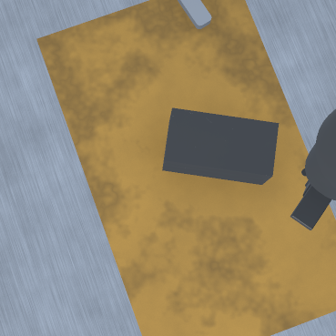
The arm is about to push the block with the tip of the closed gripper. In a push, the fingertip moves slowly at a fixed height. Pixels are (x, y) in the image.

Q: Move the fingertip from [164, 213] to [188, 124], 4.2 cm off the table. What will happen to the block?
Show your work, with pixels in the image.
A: In the image, it goes mostly up.
The center of mass is at [218, 147].
The push's line passes left of the center of mass.
Pushing up, left of the center of mass, turns it clockwise.
Answer: It slides, and turns clockwise by about 45° (seen from above).
